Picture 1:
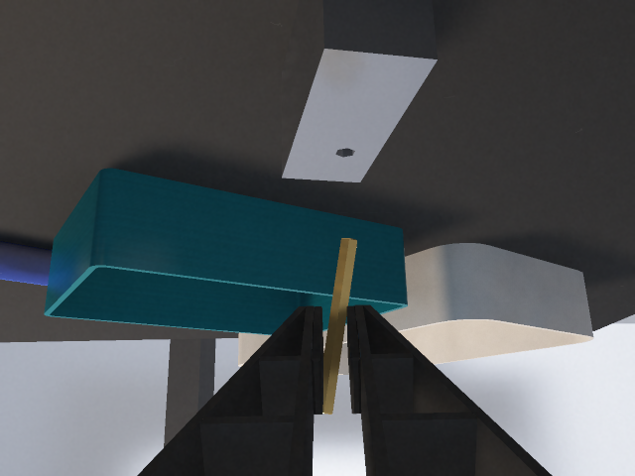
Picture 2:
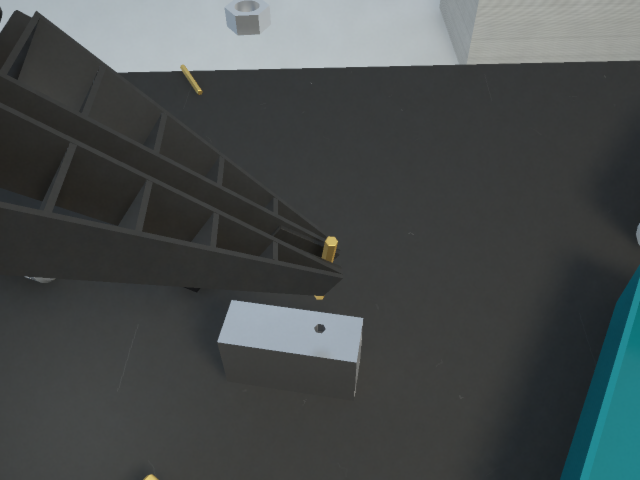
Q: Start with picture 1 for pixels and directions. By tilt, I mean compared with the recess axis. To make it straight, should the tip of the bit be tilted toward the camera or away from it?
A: The tip should be tilted 6° away from the camera.
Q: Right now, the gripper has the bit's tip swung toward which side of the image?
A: Right
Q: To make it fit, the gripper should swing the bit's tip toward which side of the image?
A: Left
